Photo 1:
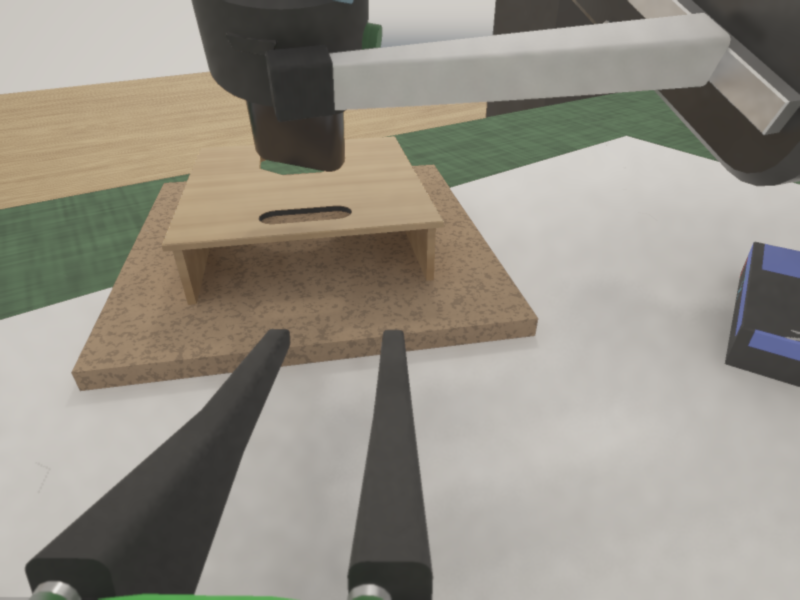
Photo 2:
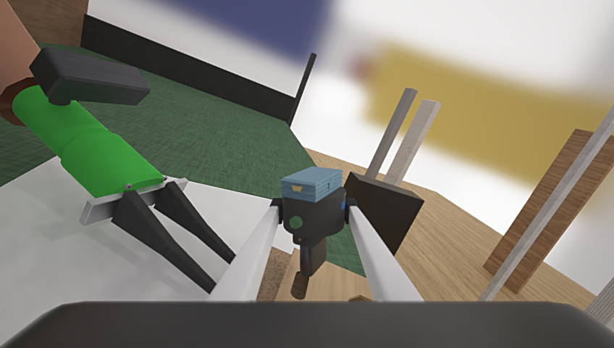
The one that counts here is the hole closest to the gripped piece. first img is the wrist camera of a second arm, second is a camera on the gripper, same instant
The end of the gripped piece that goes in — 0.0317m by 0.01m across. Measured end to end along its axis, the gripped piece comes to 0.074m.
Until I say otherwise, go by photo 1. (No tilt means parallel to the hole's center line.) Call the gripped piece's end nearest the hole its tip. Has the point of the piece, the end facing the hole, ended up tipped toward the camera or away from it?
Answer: Away from it

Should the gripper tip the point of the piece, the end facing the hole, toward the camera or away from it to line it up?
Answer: Toward the camera

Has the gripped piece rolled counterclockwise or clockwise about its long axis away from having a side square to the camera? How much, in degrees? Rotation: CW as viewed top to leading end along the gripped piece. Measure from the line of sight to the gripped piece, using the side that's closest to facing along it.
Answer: 21.9 degrees clockwise

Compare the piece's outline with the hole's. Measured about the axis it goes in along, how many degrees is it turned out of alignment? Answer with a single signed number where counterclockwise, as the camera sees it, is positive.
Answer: -21.3 degrees

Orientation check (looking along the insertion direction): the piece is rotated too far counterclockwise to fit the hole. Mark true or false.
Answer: False

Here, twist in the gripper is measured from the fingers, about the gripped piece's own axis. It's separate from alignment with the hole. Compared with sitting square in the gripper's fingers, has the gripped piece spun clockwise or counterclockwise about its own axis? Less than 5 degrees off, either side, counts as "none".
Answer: Clockwise

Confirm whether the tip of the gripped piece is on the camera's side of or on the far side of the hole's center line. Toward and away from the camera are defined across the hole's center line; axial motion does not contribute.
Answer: Far side

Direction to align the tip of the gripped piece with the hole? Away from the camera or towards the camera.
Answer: Towards
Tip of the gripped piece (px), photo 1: (300,157)
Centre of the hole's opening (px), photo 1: (305,214)
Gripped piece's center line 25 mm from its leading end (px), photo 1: (293,92)
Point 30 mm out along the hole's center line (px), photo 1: (296,131)
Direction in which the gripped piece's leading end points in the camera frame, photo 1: [-0.07, 0.56, 0.83]
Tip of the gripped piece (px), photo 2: (313,266)
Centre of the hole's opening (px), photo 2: (300,284)
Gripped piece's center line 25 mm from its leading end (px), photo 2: (313,236)
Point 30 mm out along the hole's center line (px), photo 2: (314,253)
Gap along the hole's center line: 0.0200 m
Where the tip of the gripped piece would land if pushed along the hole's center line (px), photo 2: (304,286)
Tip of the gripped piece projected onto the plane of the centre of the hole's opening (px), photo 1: (306,210)

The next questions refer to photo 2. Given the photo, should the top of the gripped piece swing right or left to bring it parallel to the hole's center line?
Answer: Right
